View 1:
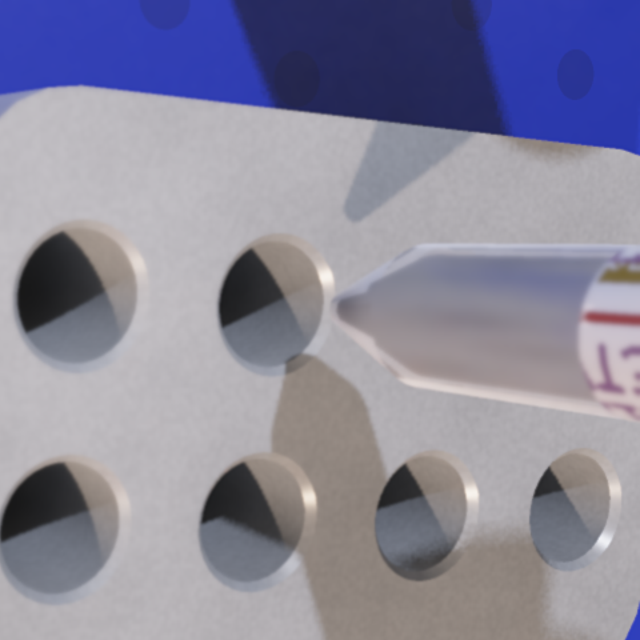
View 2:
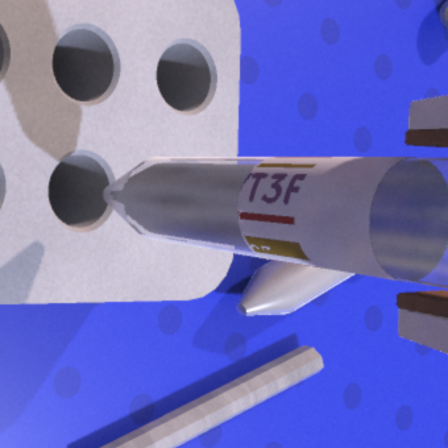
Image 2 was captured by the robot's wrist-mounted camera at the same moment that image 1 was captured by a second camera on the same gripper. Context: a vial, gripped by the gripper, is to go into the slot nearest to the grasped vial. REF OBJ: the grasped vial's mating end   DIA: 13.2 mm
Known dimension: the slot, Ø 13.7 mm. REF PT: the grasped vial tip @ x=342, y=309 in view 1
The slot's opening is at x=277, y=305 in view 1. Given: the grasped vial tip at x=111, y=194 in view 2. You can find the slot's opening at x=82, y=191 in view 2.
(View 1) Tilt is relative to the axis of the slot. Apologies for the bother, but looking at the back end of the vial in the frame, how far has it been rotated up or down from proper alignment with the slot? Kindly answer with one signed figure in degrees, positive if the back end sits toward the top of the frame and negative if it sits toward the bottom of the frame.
+2°
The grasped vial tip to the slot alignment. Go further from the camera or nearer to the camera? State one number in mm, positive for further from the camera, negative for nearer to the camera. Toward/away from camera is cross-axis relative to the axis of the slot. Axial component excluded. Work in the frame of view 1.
-1
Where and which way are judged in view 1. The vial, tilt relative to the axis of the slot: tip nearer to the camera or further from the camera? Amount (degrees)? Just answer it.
1° further
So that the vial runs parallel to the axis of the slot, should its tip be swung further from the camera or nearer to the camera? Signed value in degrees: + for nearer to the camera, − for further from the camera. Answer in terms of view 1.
1
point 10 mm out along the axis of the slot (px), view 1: x=339, y=314
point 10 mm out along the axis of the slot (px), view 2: x=115, y=191
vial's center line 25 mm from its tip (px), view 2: x=222, y=203
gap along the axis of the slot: 10 mm
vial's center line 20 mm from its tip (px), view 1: x=497, y=321
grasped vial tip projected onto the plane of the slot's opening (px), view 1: x=282, y=300
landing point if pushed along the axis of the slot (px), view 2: x=79, y=194
